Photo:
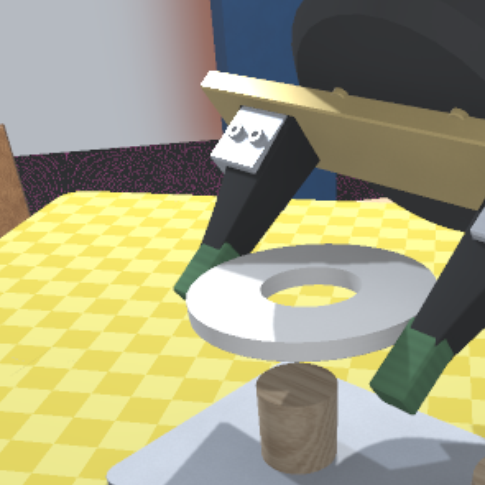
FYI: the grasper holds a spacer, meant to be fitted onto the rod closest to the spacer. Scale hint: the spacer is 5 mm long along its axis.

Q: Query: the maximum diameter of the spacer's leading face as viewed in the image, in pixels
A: 246
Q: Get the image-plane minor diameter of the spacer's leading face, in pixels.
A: 101
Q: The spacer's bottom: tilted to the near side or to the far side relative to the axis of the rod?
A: Near side
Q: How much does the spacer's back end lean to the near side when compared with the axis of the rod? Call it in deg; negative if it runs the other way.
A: -2
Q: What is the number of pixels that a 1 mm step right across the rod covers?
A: 3.9
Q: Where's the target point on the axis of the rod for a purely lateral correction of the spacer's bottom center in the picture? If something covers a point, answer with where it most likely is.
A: (294, 310)
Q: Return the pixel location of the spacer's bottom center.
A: (312, 304)
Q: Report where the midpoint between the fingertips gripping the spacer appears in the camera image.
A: (279, 345)
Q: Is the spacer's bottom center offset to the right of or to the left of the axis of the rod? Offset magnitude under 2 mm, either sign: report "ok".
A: Right
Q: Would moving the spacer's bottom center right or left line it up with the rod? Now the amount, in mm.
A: 4 mm left
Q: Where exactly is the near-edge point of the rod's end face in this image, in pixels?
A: (297, 407)
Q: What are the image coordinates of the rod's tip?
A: (296, 383)
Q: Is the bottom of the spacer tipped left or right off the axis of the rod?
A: Right
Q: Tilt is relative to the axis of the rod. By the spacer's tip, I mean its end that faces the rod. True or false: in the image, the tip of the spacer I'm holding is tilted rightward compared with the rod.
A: True
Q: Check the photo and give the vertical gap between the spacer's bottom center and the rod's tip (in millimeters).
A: 20
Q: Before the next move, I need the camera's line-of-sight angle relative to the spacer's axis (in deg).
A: 67
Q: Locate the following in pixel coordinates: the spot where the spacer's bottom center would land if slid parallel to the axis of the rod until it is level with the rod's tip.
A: (313, 377)
